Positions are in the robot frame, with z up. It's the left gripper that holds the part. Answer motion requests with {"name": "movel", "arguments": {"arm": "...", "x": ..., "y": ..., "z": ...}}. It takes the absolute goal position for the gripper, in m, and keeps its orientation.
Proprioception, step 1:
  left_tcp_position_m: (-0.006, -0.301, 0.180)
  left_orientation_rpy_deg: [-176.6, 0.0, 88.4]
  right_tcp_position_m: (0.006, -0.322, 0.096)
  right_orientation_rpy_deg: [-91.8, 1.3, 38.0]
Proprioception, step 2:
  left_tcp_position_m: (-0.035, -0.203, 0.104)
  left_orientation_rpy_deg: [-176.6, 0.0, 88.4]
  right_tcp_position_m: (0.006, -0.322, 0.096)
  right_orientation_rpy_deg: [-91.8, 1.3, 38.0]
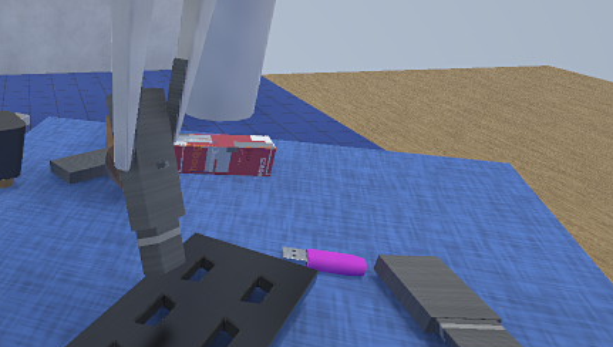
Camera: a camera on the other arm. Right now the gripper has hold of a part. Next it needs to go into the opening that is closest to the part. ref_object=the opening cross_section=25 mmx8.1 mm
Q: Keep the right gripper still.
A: {"name": "movel", "arguments": {"arm": "right", "x": 0.006, "y": -0.322, "z": 0.096}}
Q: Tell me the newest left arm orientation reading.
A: [-176.6, 0.0, 88.4]
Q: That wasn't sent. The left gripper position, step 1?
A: (-0.006, -0.301, 0.180)
